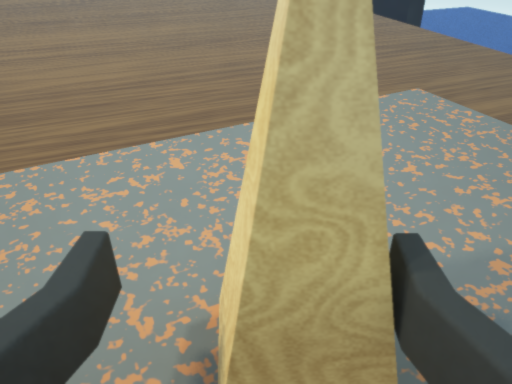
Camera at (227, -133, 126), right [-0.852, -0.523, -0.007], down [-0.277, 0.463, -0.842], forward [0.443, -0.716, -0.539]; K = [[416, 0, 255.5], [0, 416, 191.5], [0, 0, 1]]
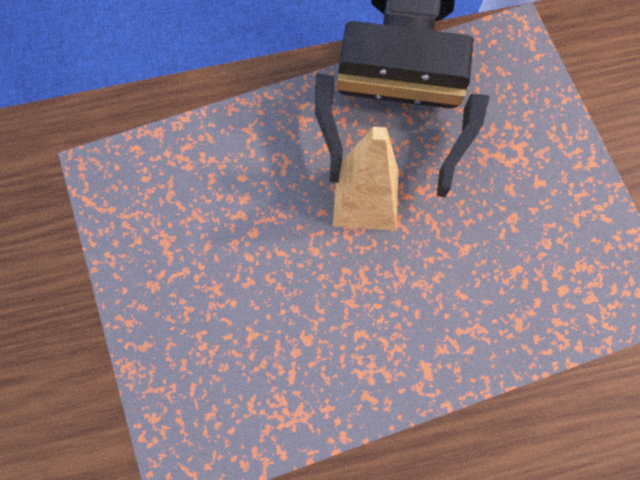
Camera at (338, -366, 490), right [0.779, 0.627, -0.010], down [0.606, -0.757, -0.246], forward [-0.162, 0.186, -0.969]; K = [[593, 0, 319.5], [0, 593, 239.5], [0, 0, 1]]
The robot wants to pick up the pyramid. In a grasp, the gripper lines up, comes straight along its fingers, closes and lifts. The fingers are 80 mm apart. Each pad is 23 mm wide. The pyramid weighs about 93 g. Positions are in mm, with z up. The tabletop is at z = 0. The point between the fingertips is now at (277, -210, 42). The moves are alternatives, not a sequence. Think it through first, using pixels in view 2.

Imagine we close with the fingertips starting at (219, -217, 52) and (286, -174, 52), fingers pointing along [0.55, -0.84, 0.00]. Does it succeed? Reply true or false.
Open fingertips: (325, 143) and (426, 152)
Their height above the table: 52 mm
Way in: clear.
Between the pads: nothing. They close 4 mm short of it.
Answer: false

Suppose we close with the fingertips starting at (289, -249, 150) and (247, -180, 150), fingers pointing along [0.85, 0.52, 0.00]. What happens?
Open fingertips: (383, 183) and (397, 65)
Their height above the table: 150 mm
Way in: clear.
Between the pads: nothing. They close 4 mm to the side of it.
Answer: The fingers miss it, and close on air.

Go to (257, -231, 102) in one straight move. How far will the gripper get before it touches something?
Path of the gripper's tip: (388, 184) to (355, 160)
Height above the table: 42 mm to 102 mm
Nothing is in the way.
Answer: All the way
